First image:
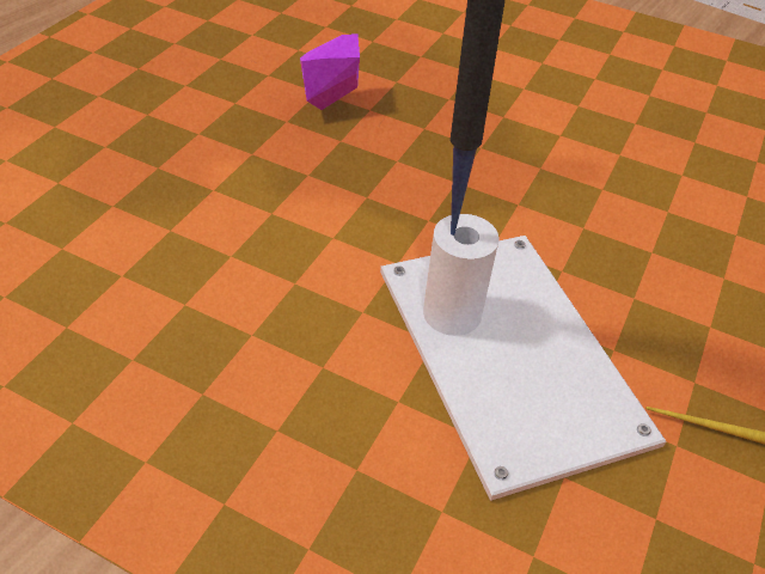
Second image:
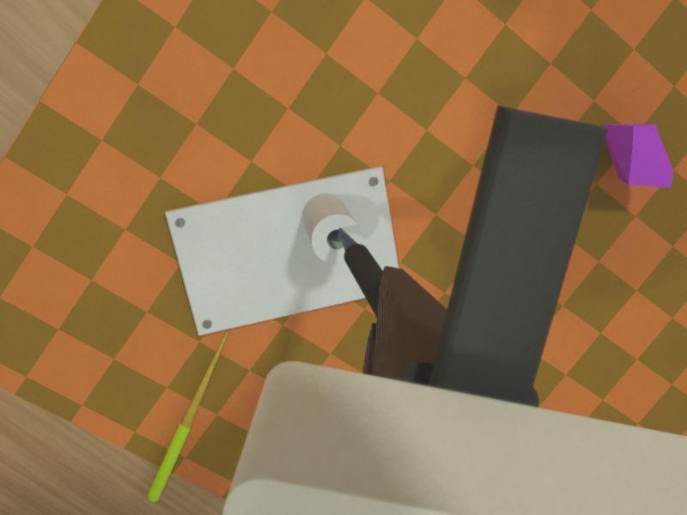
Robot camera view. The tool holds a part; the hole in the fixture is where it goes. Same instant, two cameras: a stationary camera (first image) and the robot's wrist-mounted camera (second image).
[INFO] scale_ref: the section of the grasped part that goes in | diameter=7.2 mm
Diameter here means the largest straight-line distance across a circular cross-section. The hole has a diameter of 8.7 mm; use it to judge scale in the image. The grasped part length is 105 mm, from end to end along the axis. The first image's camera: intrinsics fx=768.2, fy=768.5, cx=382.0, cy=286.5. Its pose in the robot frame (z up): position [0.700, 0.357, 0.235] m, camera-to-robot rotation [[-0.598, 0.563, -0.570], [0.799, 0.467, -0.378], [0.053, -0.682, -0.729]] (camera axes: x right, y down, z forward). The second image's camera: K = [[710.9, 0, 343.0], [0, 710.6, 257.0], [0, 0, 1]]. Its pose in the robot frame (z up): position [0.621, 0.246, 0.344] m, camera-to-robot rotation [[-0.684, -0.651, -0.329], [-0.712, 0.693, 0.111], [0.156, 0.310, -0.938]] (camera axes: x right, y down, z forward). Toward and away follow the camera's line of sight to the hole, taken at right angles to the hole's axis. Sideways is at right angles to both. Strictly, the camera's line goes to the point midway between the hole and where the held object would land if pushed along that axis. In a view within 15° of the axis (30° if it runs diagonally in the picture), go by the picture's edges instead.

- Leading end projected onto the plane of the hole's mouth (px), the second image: (339, 229)
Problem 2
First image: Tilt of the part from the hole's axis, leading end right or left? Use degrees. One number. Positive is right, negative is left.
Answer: 1
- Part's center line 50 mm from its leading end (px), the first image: (471, 102)
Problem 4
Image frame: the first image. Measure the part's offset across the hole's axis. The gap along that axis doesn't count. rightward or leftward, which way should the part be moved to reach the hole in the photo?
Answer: rightward
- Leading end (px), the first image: (452, 233)
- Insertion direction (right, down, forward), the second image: [-0.16, -0.31, 0.94]
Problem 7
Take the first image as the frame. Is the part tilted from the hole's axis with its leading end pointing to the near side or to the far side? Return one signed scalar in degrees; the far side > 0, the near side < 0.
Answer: -1
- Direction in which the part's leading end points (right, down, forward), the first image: [-0.04, 0.69, 0.72]
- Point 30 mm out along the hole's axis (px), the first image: (479, 162)
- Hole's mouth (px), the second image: (337, 239)
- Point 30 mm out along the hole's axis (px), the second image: (348, 262)
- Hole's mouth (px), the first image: (466, 235)
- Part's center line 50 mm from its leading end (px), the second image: (363, 267)
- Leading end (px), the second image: (339, 229)
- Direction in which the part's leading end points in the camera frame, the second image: [-0.17, -0.30, 0.94]
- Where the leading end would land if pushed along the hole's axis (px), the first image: (452, 234)
